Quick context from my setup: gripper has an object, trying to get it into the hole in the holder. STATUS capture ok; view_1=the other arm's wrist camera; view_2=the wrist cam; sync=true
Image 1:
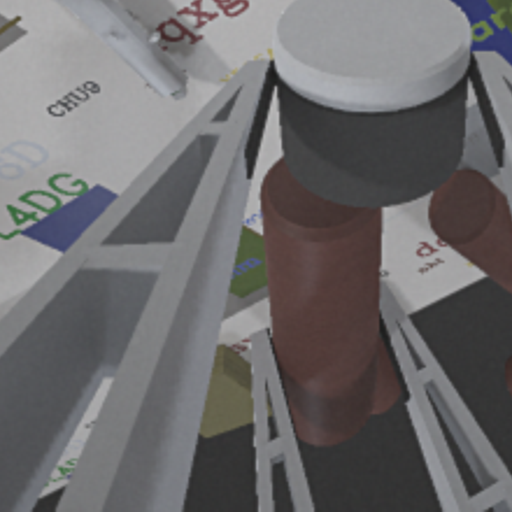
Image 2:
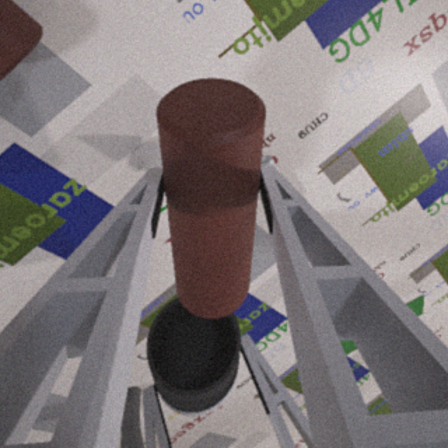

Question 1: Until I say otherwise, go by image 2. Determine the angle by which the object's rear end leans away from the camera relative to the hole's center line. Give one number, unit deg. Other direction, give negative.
3
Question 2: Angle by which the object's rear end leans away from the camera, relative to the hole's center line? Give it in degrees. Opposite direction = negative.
3
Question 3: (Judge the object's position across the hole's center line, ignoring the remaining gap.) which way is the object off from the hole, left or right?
right
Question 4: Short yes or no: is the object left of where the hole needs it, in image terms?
No
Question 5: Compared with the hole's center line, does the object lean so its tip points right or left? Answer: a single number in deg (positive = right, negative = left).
0
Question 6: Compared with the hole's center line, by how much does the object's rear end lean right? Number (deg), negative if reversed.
0
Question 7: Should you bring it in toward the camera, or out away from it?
In toward the camera
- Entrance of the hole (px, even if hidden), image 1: [373, 137]
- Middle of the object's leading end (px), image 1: [322, 182]
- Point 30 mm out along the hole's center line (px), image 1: [374, 235]
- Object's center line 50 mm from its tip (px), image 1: [325, 308]
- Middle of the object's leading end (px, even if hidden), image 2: [213, 282]
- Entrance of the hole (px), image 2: [194, 339]
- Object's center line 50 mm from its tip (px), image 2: [212, 203]
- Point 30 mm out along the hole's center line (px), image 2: [191, 308]
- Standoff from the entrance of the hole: 21.6 mm
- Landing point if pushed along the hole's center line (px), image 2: [213, 305]
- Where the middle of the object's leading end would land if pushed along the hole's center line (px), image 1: [318, 112]
